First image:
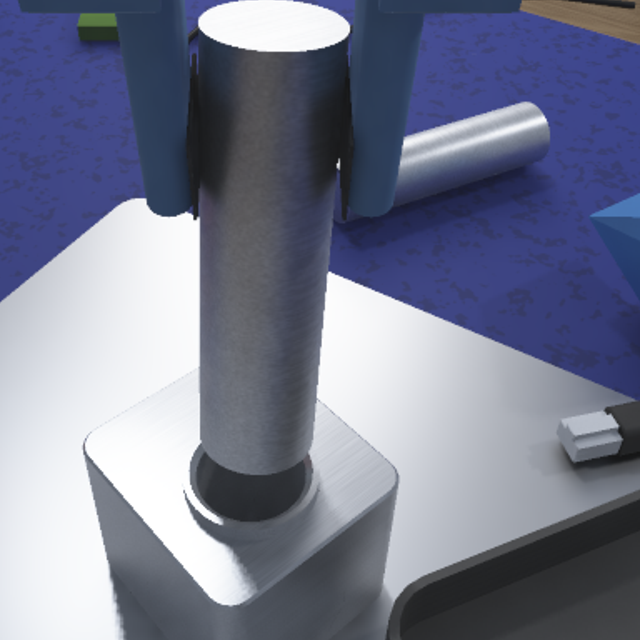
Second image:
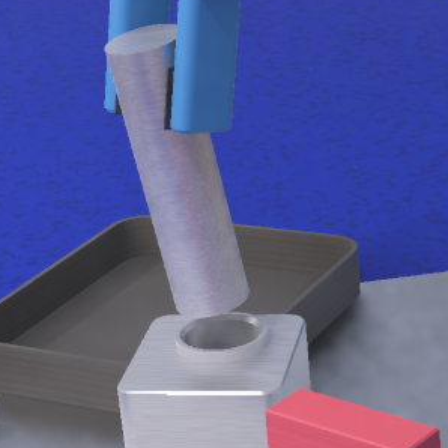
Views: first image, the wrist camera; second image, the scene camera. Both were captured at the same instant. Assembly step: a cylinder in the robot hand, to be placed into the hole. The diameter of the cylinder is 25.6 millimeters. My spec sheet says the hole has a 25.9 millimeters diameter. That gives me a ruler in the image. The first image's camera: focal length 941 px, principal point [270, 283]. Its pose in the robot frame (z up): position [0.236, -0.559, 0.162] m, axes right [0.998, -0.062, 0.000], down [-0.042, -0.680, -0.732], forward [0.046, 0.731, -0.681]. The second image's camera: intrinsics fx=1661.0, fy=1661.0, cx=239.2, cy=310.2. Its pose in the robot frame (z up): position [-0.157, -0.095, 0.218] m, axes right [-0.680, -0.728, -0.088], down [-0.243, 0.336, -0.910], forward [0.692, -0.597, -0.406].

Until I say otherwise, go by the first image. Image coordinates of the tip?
[256, 433]

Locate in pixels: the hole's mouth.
[250, 470]

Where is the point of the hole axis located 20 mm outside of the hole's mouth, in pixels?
[249, 415]

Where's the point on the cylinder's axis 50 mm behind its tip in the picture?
[264, 246]

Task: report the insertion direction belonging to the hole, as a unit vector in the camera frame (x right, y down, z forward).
[0.00, 0.73, 0.68]

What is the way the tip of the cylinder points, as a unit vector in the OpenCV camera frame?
[-0.04, 0.82, 0.57]

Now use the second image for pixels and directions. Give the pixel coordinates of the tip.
[212, 298]

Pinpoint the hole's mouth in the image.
[221, 331]

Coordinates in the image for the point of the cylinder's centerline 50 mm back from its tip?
[177, 166]

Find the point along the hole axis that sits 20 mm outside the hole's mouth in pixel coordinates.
[216, 277]

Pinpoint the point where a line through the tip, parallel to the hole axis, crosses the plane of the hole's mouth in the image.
[216, 331]

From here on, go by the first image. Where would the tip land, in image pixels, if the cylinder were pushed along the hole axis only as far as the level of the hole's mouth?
[257, 465]

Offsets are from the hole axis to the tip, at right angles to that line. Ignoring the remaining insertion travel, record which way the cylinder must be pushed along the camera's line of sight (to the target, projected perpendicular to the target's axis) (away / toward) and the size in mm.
Toward, 1.2 mm

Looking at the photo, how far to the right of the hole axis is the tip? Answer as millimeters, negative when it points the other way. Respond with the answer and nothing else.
1.5

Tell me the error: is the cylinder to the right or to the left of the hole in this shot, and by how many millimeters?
To the right, 1.5 millimeters

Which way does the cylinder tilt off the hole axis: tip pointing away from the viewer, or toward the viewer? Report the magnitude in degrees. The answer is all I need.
toward, 8.2°

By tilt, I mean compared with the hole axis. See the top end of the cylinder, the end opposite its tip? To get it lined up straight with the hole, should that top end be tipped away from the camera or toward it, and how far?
Toward the camera, 8.2 degrees.

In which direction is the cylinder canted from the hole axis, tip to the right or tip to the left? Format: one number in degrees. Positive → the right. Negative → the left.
-2.5

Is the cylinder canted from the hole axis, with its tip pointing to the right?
no

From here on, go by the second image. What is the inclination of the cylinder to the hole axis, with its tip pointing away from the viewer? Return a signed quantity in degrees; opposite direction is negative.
3.1

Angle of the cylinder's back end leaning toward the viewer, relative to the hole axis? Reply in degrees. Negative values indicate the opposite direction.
3.1
